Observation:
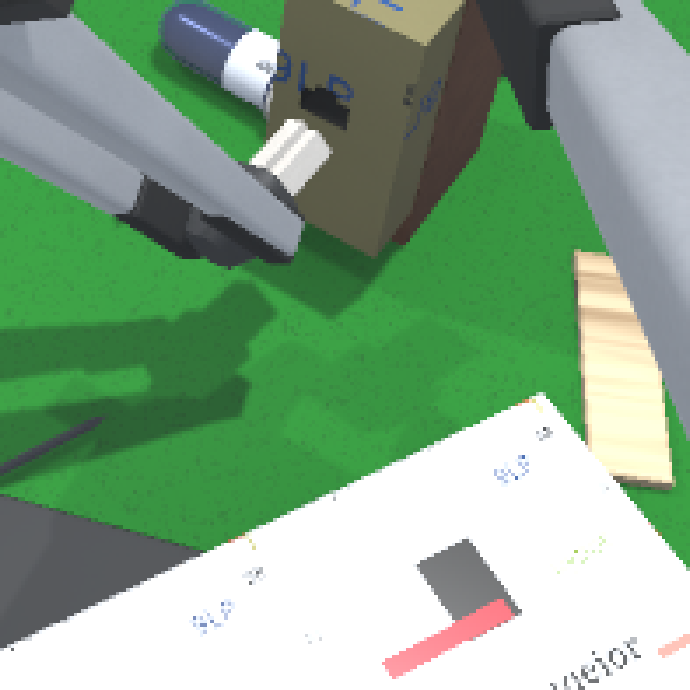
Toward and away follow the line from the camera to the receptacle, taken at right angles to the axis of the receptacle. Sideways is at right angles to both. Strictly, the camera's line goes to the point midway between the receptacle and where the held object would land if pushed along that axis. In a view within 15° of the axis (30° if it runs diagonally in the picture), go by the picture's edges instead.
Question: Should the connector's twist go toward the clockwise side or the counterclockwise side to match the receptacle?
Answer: clockwise
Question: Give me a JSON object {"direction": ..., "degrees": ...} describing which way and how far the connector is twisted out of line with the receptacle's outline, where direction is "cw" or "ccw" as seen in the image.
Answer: {"direction": "ccw", "degrees": 34}
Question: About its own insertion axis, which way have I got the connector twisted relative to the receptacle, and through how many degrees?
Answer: Counterclockwise, through 34 degrees.
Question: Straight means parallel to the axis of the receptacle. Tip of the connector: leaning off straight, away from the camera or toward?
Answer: Toward
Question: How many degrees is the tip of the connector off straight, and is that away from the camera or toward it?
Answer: 17°, toward the camera
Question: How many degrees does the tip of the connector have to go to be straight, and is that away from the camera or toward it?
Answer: 17°, away from the camera
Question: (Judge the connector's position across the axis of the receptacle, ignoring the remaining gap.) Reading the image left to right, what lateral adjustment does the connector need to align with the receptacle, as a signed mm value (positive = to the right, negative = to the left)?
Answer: -1.7 mm
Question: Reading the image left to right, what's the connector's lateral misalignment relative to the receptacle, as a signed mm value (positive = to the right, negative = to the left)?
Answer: +1.7 mm
